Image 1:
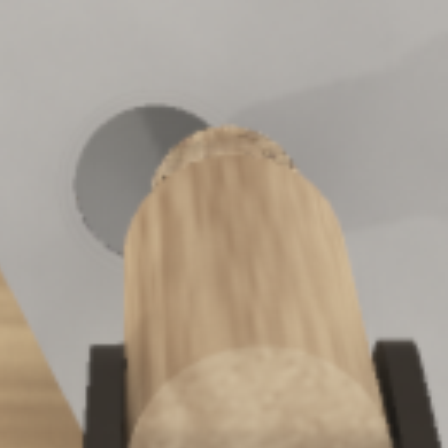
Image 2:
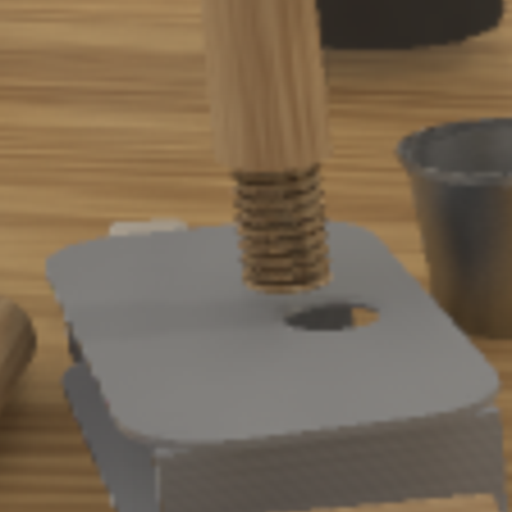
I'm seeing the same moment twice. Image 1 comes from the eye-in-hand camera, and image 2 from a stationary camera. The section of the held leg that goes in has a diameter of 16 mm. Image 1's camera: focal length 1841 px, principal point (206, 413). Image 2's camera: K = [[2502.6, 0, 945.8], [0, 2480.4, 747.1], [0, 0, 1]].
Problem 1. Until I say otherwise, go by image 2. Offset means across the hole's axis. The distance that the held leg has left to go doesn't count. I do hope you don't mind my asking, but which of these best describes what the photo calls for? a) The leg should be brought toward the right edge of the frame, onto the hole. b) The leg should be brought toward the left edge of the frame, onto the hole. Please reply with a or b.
a
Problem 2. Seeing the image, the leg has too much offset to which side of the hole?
The left
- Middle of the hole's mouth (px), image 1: (156, 187)
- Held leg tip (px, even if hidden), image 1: (226, 199)
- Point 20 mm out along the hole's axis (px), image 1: (155, 240)
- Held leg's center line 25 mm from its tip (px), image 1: (235, 270)
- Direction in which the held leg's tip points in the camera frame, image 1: [-0.02, -0.36, 0.93]
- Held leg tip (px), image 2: (287, 281)
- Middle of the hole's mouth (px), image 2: (331, 312)
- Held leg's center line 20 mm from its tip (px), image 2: (275, 171)
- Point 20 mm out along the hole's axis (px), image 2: (320, 203)
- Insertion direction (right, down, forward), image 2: [-0.02, 0.88, 0.47]
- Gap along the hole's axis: 0.56 cm
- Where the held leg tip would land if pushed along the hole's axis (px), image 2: (290, 311)
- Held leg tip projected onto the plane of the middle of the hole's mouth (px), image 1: (225, 186)
